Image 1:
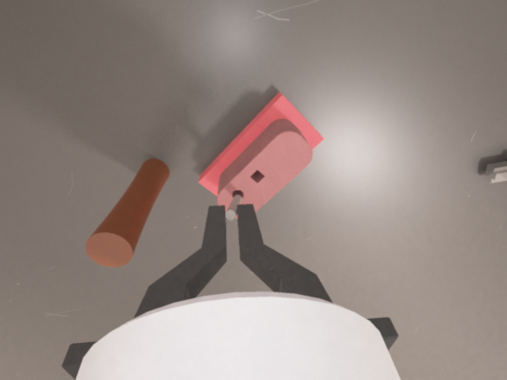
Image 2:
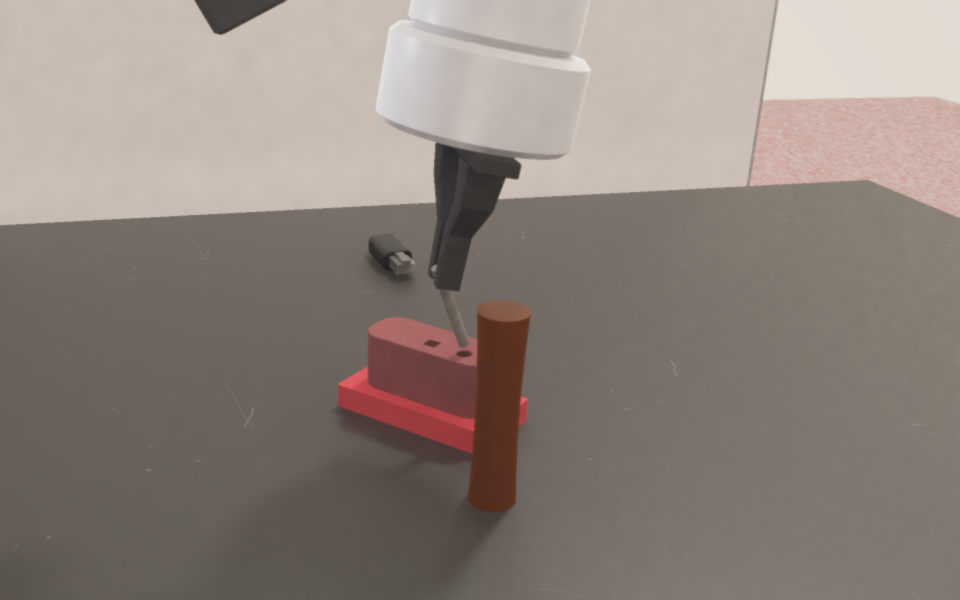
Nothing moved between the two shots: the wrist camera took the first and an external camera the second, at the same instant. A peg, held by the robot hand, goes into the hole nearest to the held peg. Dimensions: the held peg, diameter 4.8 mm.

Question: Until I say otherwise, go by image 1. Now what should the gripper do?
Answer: Tilt the peg's back end 5 deg right and 21 deg away from the camera, pivoting on its tip. Then slide it straight in.
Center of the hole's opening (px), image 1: (237, 195)
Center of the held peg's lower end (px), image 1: (237, 198)
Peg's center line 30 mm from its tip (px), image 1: (232, 210)
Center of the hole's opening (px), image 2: (464, 353)
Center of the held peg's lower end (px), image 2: (464, 344)
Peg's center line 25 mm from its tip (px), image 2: (447, 296)
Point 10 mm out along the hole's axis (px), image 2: (465, 331)
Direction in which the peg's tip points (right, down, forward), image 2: [0.28, 0.82, 0.51]
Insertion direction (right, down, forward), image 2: [-0.05, 0.92, 0.38]
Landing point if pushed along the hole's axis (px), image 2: (464, 353)
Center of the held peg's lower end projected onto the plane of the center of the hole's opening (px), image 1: (237, 195)

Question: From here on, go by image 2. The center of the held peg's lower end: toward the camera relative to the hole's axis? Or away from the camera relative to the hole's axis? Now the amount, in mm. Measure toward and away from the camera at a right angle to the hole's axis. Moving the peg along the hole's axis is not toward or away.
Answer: 0 mm

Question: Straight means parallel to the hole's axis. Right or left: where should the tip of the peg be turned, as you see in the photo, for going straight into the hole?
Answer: left

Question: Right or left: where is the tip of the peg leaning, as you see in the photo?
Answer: right
